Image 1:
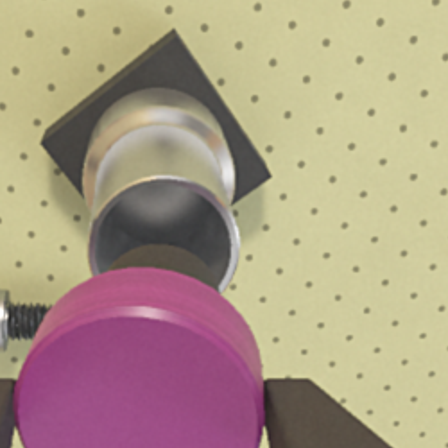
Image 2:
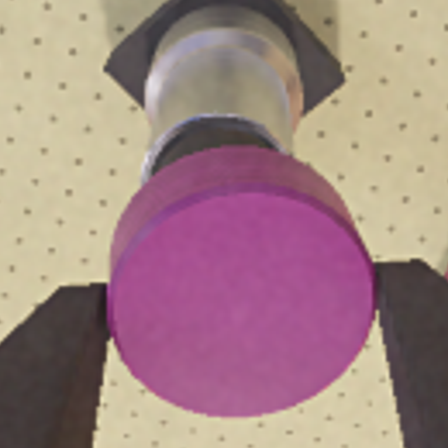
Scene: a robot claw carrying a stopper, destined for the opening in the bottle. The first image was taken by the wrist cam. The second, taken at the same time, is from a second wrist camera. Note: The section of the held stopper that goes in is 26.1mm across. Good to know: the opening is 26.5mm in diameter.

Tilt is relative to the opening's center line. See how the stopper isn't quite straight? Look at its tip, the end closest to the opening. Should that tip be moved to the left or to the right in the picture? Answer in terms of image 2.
Right
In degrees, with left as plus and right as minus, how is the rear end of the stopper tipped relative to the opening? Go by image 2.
-6°
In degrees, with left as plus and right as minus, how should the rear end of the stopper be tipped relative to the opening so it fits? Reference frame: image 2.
+6°
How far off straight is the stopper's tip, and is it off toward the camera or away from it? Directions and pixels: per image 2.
2°, away from the camera
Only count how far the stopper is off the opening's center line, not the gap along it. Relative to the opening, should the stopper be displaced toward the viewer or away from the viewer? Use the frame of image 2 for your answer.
Away from the viewer
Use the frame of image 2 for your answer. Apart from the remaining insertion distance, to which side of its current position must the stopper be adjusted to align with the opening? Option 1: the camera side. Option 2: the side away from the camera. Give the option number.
2
